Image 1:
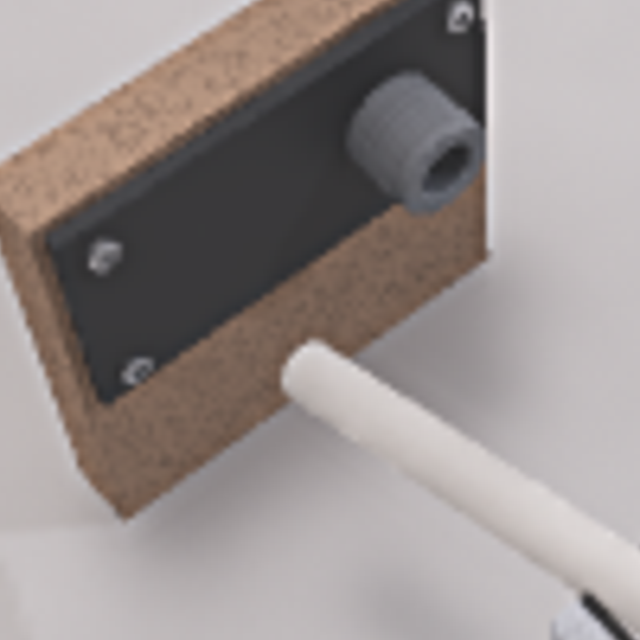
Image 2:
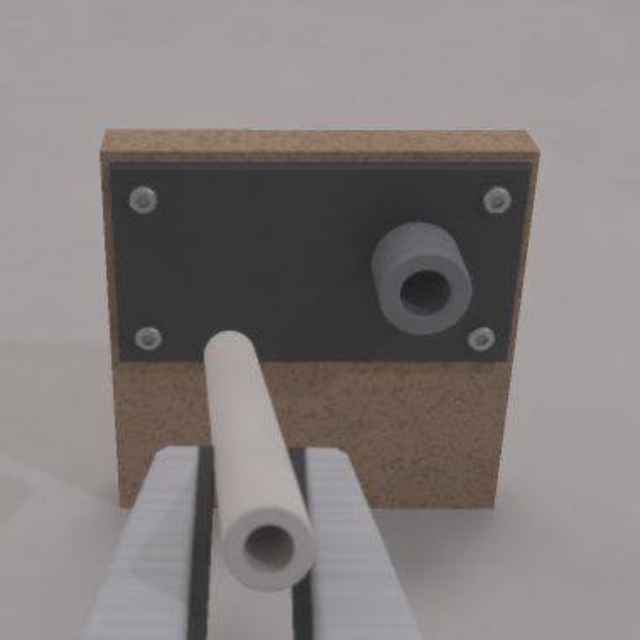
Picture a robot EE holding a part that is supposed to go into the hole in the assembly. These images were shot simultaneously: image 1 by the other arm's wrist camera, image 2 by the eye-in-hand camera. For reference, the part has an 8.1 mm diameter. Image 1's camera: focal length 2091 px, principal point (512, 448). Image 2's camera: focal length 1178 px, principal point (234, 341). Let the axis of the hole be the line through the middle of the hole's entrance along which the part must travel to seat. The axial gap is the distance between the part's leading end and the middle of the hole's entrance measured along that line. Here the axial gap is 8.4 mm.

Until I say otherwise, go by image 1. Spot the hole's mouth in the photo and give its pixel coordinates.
(447, 172)
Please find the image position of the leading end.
(307, 371)
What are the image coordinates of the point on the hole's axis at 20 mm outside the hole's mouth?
(547, 262)
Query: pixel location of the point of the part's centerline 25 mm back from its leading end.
(430, 453)
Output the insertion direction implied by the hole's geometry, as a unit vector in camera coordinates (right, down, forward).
[-0.67, -0.64, 0.38]
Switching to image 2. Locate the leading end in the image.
(229, 356)
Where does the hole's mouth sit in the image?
(425, 294)
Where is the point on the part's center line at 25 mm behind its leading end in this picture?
(236, 391)
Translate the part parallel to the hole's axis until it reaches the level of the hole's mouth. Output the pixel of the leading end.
(229, 331)
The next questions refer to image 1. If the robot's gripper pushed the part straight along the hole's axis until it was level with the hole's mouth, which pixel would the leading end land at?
(267, 331)
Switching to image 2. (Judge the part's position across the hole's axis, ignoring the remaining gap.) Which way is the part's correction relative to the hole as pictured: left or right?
Right
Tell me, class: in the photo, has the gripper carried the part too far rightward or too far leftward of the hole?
It has carried it too far leftward.
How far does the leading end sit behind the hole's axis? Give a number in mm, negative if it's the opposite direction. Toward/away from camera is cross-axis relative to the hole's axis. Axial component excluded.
1
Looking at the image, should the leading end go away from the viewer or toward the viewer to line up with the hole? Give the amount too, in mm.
1 mm toward
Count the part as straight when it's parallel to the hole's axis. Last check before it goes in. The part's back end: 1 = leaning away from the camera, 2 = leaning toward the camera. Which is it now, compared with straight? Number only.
2
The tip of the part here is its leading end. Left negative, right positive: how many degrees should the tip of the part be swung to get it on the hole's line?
6°
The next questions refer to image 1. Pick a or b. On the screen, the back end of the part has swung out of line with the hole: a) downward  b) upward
b
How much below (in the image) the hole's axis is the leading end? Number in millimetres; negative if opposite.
32
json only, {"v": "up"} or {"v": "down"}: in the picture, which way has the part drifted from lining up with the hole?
{"v": "down"}
